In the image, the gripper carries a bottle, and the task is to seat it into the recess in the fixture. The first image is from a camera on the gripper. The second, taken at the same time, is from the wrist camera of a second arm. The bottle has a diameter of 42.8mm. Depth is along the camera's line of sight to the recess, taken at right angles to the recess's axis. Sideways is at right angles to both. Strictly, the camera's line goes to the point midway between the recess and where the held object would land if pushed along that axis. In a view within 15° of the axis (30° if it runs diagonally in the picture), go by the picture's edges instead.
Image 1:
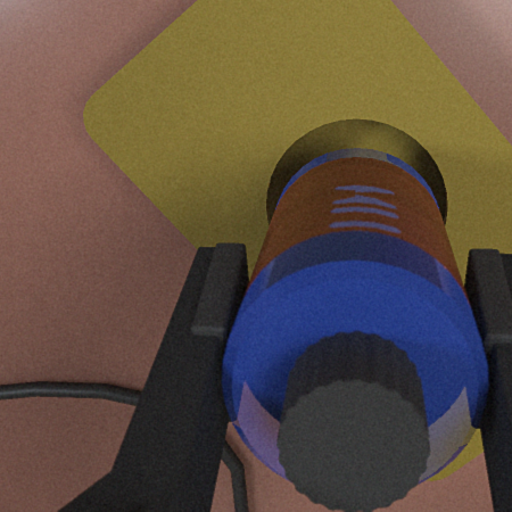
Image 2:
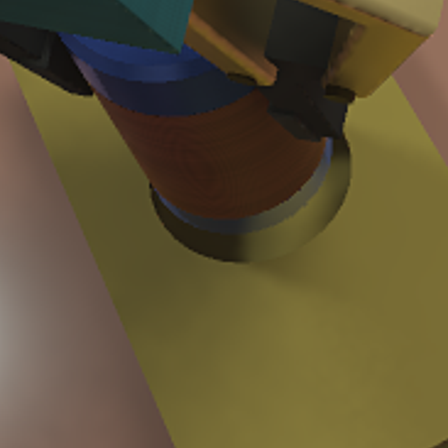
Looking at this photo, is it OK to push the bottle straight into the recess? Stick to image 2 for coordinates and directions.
Yes. It's lined up and straight, so push it straight in.
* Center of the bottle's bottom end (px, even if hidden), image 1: [357, 225]
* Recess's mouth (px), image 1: [356, 207]
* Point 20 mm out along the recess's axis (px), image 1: [355, 237]
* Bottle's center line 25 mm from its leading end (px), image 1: [356, 269]
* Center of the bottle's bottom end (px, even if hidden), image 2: [242, 155]
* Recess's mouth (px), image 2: [251, 170]
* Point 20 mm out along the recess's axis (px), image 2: [233, 128]
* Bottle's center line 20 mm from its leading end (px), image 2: [223, 111]
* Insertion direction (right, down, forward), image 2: [0.00, 0.40, 0.91]
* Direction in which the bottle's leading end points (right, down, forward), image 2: [0.00, 0.40, 0.92]
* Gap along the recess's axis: 10 mm
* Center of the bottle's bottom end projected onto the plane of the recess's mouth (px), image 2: [250, 174]
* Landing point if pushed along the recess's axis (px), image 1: [357, 211]
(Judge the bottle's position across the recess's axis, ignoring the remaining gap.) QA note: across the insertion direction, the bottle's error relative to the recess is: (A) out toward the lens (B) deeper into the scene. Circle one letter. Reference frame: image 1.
B
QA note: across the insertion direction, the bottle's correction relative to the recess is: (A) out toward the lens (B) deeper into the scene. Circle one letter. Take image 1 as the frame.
A
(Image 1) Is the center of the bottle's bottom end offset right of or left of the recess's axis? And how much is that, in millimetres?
0 mm
